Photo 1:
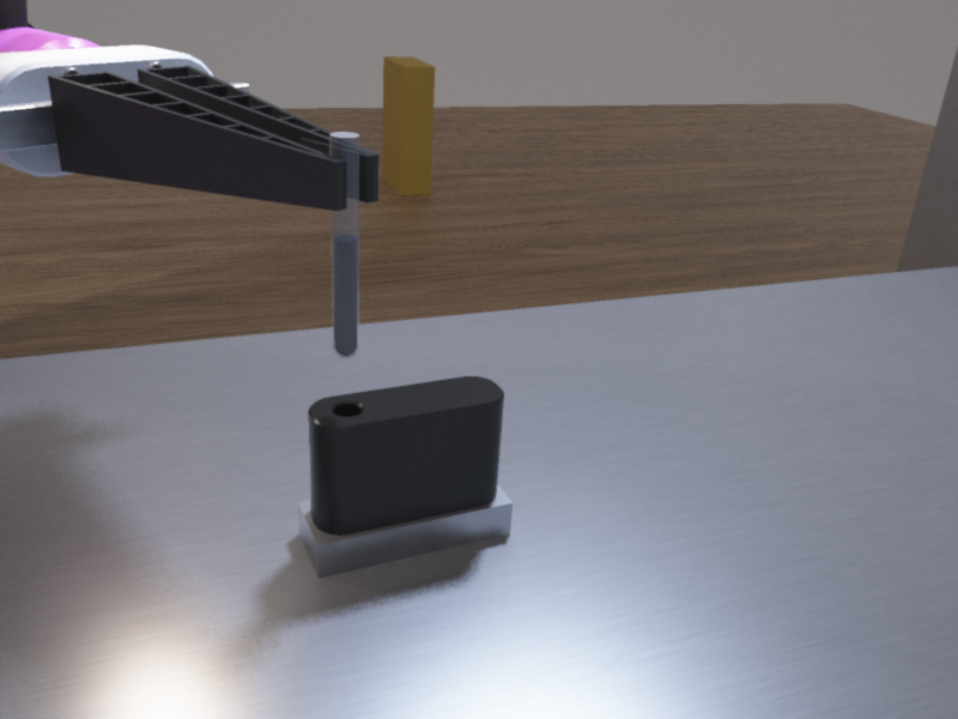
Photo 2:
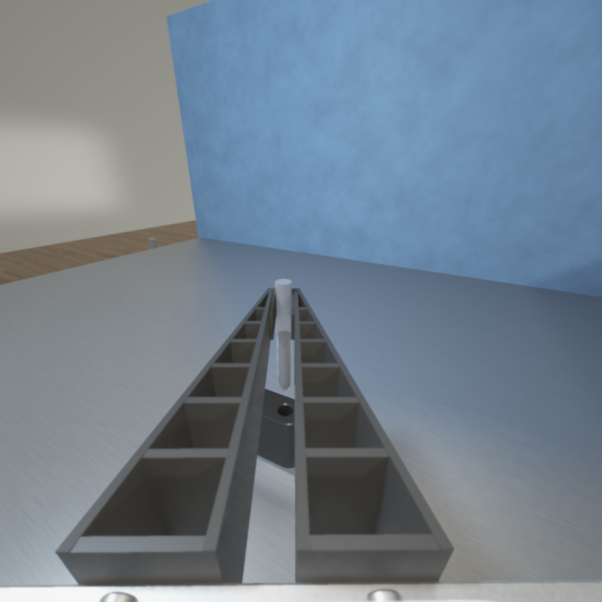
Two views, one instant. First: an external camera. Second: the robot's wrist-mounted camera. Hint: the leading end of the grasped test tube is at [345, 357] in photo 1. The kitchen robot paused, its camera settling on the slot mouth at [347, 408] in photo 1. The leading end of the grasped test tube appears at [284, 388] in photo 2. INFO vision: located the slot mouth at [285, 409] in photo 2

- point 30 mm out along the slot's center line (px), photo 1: [347, 328]
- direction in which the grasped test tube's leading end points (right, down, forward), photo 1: [-0.06, 0.90, 0.43]
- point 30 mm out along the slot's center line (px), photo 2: [284, 374]
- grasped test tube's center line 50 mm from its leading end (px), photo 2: [283, 320]
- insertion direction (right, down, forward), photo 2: [-0.01, 0.90, 0.43]
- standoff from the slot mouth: 0.0192 m
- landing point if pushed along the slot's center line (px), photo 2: [285, 410]
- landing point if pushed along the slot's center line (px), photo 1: [346, 407]
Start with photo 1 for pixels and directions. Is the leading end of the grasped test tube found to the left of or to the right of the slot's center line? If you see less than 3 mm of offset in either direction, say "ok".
ok
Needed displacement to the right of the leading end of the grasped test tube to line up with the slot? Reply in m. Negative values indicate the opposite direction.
0.0005
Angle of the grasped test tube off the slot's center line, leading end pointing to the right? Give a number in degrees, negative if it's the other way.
0
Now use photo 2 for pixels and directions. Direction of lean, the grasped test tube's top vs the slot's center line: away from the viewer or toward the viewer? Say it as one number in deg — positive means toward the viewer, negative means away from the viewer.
0
